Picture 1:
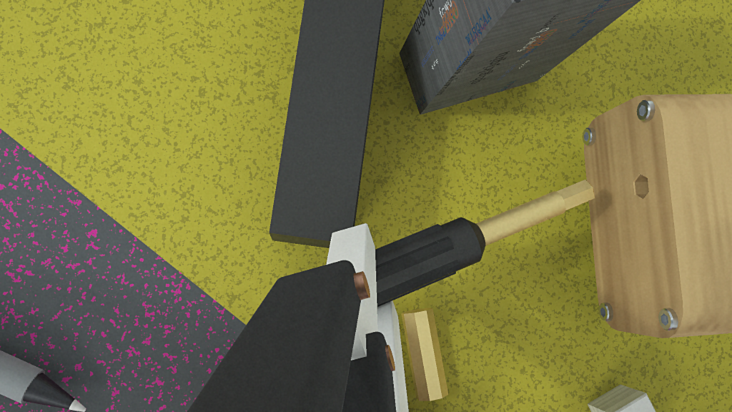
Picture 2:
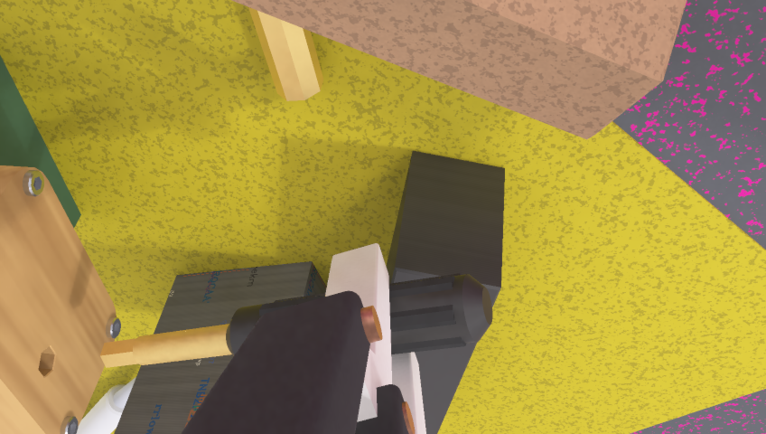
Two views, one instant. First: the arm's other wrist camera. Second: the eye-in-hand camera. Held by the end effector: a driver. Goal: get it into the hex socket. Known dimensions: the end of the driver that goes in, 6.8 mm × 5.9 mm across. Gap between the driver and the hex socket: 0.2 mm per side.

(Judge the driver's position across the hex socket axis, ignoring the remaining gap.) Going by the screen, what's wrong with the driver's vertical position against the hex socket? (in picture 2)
It's high

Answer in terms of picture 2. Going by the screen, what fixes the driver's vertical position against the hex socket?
Bring it lower

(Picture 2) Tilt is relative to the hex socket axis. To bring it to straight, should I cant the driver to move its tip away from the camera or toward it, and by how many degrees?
Tip toward the camera, 17°

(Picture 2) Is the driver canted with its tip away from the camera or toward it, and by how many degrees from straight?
Tip away from the camera, 17°

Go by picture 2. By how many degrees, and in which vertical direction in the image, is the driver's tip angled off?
10° down

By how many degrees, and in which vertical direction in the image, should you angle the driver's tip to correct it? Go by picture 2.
10° up

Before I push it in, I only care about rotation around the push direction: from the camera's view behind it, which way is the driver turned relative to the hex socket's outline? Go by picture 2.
Clockwise

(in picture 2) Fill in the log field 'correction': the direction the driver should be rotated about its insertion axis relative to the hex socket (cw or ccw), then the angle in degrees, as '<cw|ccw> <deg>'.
ccw 24

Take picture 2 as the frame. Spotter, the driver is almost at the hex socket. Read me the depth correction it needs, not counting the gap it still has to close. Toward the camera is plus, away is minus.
+1.7 mm

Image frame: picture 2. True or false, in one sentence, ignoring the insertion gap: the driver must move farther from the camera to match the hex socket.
False, it must not move farther from the camera.
